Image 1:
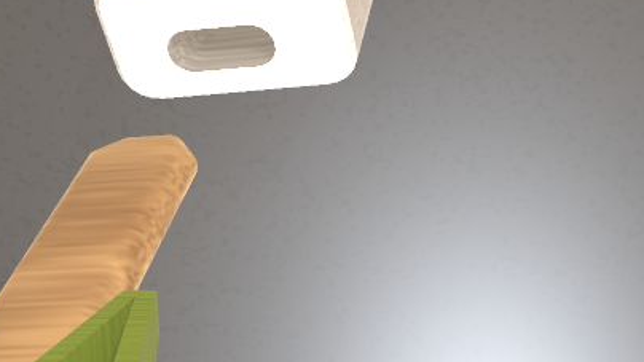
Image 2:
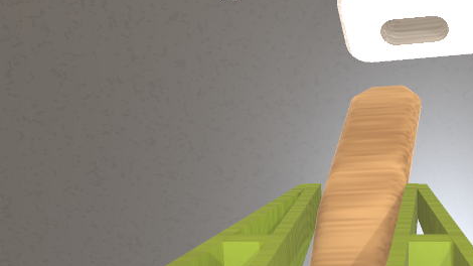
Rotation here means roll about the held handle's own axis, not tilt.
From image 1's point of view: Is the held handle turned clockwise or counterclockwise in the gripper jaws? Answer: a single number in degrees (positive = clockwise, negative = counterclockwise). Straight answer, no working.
-7
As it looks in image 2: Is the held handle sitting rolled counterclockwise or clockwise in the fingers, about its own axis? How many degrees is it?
counterclockwise, 7 deg
